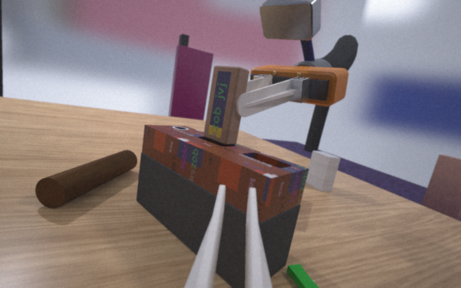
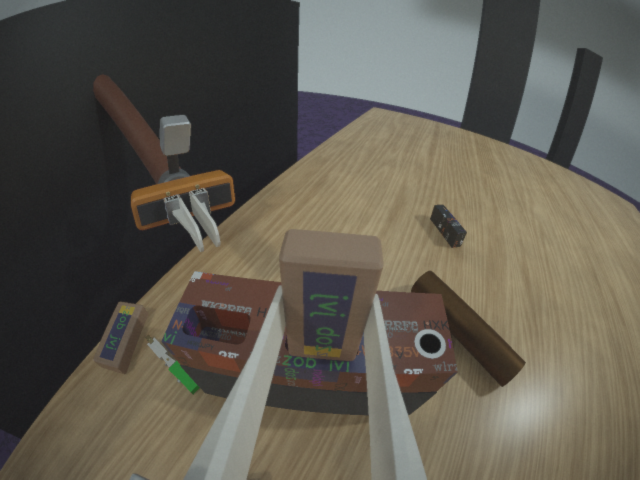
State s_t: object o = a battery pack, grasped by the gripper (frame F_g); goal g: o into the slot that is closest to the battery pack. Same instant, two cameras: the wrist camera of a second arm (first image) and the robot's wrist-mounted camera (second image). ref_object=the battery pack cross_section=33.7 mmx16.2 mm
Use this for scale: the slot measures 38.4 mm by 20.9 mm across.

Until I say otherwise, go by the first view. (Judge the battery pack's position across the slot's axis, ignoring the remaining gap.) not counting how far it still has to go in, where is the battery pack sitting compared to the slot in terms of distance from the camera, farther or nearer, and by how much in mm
farther, 3.7 mm
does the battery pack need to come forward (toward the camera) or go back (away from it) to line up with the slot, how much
forward, 3.7 mm
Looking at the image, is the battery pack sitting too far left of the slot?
No
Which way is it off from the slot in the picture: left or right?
Right
